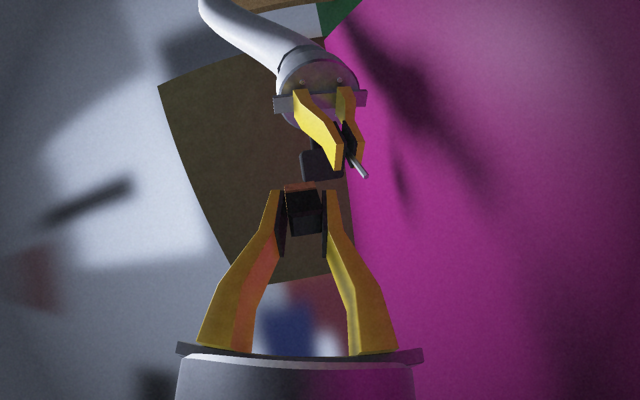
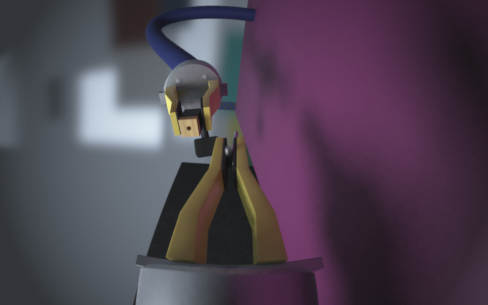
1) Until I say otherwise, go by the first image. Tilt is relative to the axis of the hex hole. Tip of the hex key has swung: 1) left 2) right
2
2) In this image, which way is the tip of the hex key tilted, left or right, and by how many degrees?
Right, 5 degrees
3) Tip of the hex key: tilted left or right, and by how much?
Right by 5°
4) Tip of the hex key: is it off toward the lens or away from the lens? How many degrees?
Away from the lens, 4°
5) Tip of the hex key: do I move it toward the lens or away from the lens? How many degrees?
Toward the lens, 4°
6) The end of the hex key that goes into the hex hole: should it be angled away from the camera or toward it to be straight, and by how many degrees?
Toward the camera, 4°
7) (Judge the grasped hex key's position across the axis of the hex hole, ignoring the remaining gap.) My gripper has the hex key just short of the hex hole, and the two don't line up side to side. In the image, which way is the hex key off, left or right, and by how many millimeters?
Right, 39.5 mm
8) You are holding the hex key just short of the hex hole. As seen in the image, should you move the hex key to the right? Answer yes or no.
No
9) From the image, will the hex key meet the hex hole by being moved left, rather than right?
Yes
